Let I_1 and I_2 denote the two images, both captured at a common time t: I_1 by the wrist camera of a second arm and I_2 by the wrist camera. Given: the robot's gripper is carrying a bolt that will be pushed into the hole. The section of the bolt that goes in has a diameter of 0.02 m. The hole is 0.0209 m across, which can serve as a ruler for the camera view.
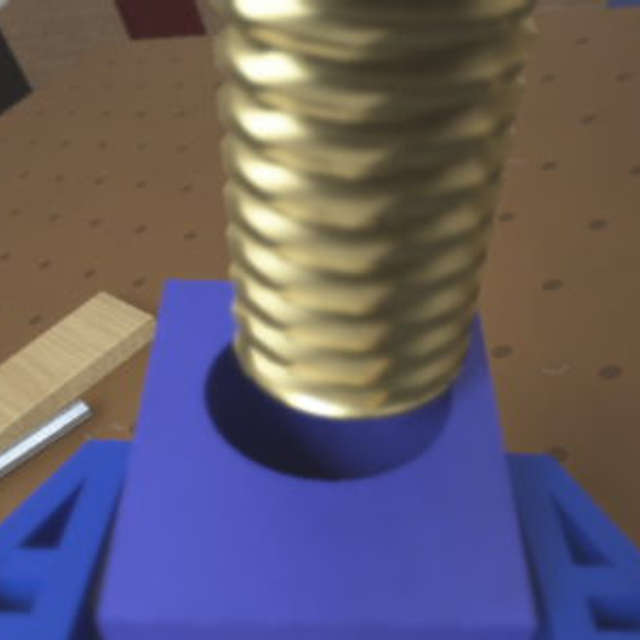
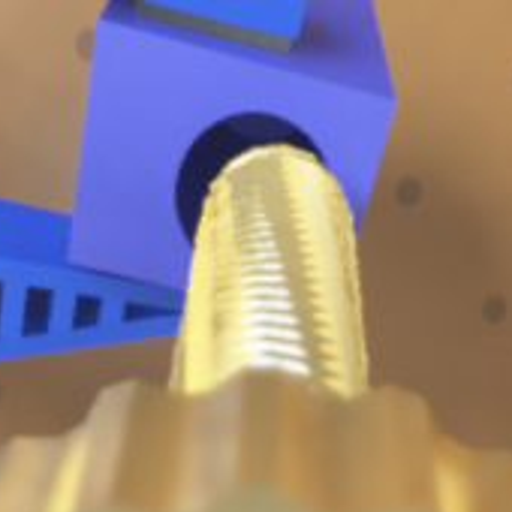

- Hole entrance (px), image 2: [253, 199]
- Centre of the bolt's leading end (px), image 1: [351, 345]
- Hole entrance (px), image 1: [328, 388]
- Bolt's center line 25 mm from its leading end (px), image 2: [273, 298]
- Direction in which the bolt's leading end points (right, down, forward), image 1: [-0.03, 0.61, 0.79]
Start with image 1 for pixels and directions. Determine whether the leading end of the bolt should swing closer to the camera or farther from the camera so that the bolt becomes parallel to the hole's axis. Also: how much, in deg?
0°
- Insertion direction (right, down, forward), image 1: [-0.03, 0.61, 0.79]
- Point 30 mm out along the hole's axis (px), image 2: [245, 286]
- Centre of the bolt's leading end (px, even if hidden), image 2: [276, 225]
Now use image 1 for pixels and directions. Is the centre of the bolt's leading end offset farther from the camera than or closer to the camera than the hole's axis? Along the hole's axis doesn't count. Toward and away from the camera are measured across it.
Farther
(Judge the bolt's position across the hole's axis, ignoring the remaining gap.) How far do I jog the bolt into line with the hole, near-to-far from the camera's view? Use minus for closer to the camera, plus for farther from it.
-3.7 mm
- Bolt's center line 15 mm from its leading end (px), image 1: [363, 177]
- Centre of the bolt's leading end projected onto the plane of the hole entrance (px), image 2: [276, 220]
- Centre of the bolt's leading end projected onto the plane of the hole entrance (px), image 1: [350, 360]
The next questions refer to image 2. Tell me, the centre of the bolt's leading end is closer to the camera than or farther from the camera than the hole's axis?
Farther
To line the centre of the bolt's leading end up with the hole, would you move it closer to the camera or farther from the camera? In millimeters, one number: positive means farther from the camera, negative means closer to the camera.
-2.5
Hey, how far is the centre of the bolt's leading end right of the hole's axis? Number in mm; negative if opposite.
3.2
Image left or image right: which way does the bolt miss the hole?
Image right
